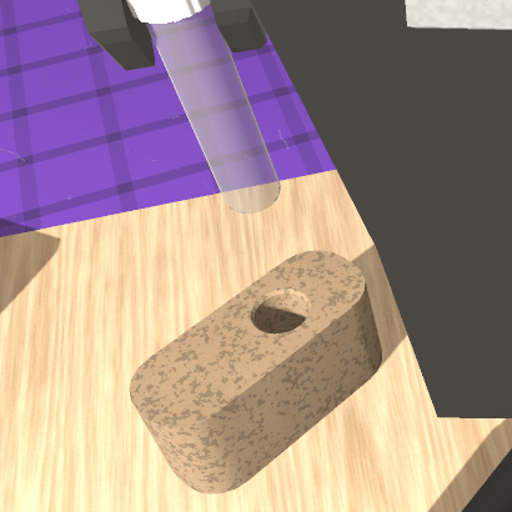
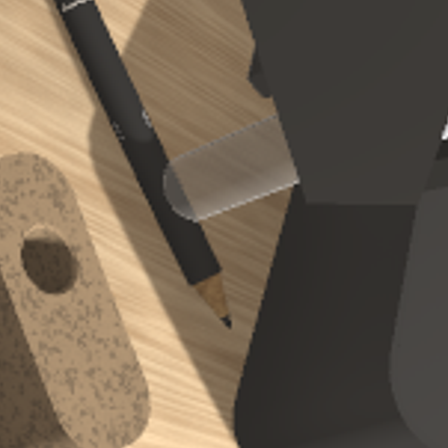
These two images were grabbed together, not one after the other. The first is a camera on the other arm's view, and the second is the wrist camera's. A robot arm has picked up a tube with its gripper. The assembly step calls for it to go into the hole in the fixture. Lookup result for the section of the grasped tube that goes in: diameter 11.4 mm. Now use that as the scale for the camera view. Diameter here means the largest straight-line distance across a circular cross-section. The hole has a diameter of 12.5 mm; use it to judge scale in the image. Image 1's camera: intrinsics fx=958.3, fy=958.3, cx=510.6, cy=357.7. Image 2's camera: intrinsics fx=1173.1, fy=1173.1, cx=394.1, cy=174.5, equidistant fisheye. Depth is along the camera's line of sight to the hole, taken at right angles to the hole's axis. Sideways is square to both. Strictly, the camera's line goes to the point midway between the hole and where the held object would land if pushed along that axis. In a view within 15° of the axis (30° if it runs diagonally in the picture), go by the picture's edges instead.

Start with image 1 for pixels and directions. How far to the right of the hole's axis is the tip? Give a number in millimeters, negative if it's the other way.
2

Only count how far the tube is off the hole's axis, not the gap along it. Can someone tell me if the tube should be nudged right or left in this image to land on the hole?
It should be nudged left.

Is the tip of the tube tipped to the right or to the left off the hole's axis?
right

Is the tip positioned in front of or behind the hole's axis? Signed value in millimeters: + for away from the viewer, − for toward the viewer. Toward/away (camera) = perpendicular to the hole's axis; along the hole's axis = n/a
-2
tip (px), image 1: x=254, y=196
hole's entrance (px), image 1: x=280, y=311
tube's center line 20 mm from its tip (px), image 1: x=220, y=114
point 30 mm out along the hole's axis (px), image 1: x=246, y=212
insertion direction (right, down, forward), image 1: [0.05, 0.64, 0.77]
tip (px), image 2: x=185, y=189
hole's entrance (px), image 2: x=49, y=259
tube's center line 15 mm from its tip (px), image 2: x=248, y=164
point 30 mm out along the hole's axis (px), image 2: x=155, y=209
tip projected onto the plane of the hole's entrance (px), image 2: x=59, y=249
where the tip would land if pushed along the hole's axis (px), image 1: x=293, y=314

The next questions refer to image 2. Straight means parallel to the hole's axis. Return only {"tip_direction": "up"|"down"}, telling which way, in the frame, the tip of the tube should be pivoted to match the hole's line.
{"tip_direction": "down"}

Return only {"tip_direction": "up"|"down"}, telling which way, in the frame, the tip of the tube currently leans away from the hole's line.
{"tip_direction": "up"}
